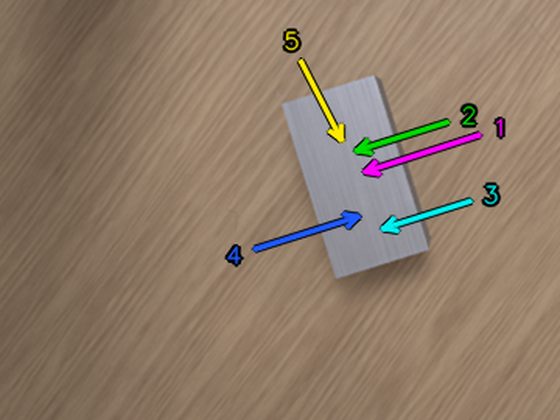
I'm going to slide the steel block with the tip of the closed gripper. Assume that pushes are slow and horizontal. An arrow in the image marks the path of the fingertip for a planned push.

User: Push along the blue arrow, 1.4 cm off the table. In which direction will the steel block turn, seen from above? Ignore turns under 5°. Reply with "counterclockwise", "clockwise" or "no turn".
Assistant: counterclockwise
